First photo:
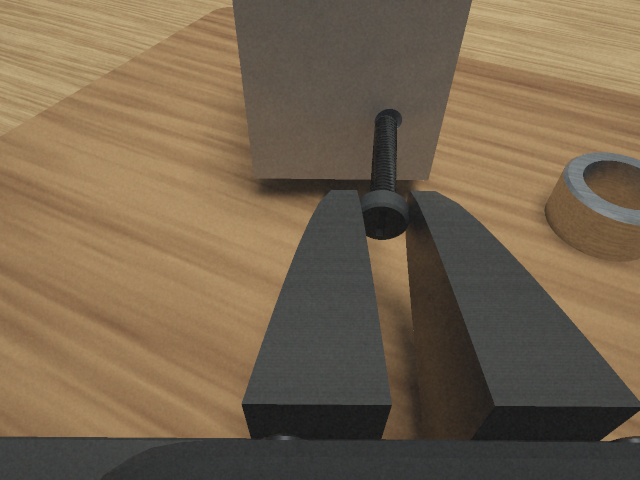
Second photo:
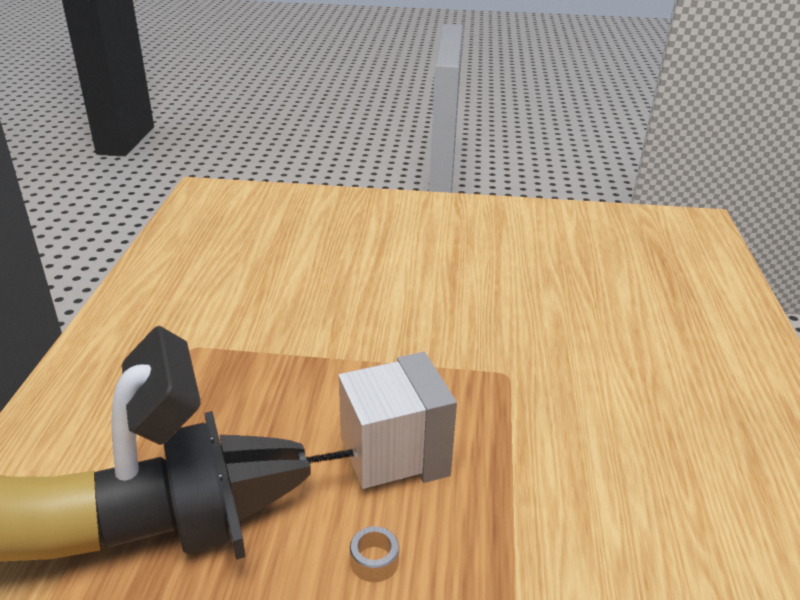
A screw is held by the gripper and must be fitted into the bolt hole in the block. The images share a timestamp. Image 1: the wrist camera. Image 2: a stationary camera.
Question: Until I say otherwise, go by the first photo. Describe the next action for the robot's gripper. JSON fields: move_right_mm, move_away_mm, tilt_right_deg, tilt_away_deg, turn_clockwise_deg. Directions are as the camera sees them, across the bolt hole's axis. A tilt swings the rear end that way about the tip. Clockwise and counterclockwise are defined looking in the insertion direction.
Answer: {"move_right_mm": 0.8, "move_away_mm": 0.2, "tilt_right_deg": 7, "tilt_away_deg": 1, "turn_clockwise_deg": 0}
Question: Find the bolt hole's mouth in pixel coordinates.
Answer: [388, 121]
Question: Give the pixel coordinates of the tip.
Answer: [385, 124]
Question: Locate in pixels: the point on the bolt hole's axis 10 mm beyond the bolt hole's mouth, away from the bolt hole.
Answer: [392, 143]
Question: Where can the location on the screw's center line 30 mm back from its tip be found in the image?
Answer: [382, 202]
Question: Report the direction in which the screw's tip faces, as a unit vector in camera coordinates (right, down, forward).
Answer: [0.12, -0.74, 0.66]
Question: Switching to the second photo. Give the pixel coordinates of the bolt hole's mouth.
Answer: [355, 452]
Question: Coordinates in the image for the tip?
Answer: [353, 452]
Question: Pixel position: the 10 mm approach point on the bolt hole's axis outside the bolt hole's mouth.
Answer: [341, 456]
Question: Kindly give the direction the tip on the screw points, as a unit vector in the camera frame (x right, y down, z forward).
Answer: [0.97, -0.13, 0.19]
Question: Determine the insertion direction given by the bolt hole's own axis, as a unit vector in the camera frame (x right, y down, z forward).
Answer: [0.94, -0.18, 0.29]
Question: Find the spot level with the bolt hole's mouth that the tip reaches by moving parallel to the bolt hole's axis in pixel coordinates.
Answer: [355, 452]
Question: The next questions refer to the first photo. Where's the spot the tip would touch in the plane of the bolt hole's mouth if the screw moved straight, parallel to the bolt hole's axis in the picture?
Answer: [385, 121]
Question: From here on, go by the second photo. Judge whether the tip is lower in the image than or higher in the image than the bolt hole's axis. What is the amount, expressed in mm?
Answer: higher, 1 mm
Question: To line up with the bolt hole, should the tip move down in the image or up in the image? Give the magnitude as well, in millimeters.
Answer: down, 1 mm
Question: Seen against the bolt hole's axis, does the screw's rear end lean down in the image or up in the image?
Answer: up
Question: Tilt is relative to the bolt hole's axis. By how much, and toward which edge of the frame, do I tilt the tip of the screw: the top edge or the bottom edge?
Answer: 4° toward the top edge
